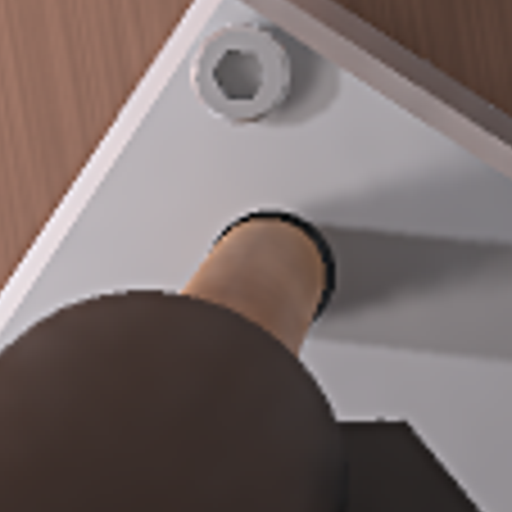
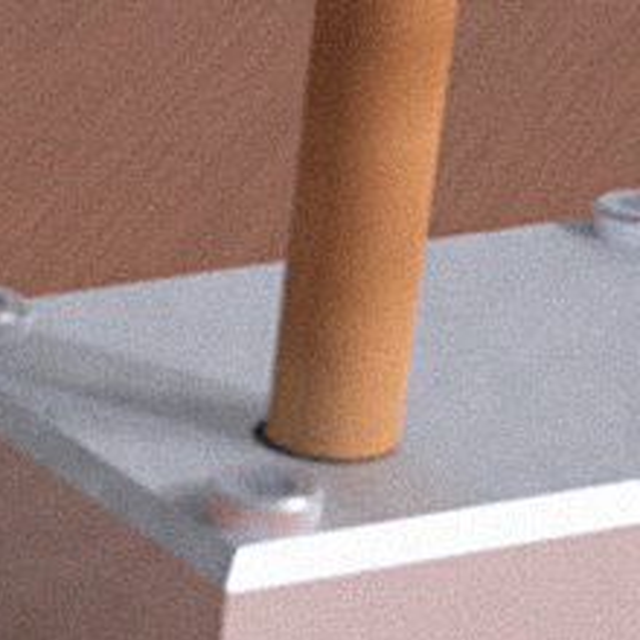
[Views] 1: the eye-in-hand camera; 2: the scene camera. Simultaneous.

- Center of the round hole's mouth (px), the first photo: (271, 273)
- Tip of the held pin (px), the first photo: (266, 276)
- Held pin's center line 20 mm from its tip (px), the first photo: (229, 342)
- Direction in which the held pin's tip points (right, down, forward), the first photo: [0.17, 0.06, 0.98]
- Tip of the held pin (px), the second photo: (331, 434)
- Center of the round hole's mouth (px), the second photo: (325, 436)
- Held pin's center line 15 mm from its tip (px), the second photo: (361, 192)
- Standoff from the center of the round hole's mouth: 0.1 mm
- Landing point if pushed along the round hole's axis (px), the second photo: (331, 437)
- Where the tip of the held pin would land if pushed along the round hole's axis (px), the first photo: (266, 275)
